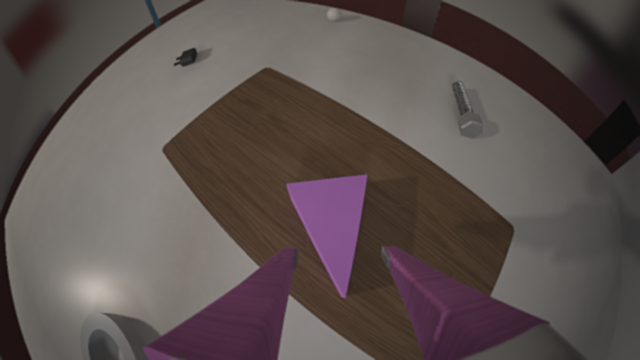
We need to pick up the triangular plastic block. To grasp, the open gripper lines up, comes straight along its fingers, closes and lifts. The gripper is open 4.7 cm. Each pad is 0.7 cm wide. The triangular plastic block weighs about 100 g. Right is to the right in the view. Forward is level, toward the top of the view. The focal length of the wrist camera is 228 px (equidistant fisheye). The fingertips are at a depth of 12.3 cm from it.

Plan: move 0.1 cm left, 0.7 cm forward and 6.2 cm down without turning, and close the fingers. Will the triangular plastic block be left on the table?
No
